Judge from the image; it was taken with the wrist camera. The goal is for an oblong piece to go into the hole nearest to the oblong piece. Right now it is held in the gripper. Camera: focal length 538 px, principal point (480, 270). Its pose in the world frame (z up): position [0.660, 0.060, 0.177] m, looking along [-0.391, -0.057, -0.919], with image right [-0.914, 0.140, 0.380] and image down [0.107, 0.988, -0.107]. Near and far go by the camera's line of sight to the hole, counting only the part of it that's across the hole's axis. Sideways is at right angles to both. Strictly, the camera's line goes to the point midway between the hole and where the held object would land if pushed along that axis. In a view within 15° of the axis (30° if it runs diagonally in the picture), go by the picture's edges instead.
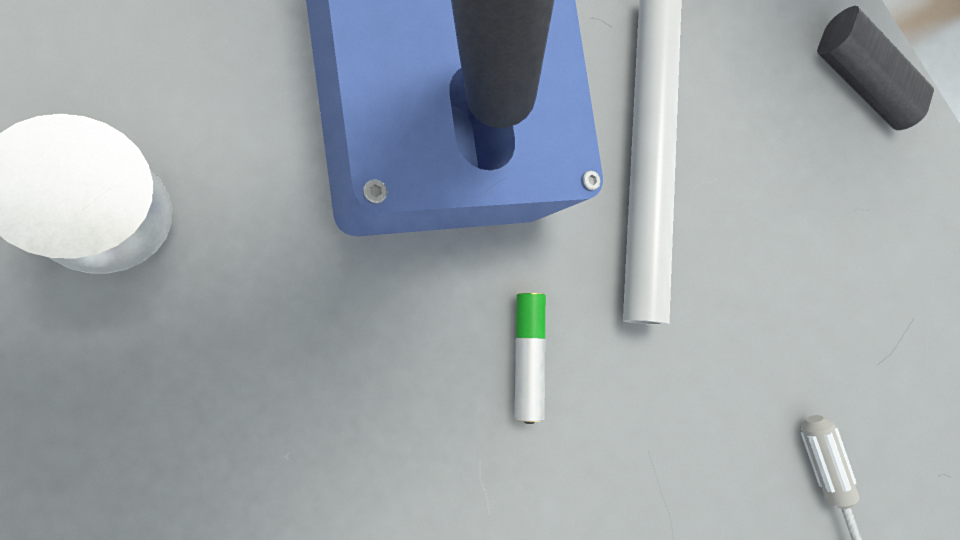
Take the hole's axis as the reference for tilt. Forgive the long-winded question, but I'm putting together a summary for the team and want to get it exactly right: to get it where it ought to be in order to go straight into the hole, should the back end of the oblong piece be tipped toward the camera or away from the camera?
Away

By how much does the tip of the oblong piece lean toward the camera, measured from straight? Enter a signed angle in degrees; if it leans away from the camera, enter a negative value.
-18°

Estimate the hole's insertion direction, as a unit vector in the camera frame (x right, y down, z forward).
[-0.38, 0.11, 0.92]

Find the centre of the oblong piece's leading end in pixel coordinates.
(496, 69)

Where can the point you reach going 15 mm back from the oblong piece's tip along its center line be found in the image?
(496, 39)

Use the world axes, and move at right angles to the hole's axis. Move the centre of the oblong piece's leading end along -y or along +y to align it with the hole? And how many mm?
4.1 mm +y

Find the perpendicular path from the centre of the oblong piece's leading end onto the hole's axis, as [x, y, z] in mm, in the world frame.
[-4.7, 4.1, 0.0]

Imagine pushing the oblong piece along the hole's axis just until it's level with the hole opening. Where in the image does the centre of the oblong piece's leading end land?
(466, 103)

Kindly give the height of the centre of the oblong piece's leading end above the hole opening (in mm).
21.7

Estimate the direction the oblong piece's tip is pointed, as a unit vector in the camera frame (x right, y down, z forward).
[0.03, 0.07, 1.00]

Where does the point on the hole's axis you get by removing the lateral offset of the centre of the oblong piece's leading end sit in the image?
(515, 85)

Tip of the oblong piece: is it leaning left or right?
Right.

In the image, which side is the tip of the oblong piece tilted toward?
Right

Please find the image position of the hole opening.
(482, 117)

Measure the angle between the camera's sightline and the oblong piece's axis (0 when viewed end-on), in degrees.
25

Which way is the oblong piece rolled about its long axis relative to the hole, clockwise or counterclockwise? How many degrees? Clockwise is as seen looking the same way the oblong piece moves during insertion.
1° counterclockwise

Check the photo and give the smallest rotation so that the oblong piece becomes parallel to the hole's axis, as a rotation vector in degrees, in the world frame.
[-1, -24, 0]

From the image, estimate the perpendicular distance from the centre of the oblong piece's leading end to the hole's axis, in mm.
6.2
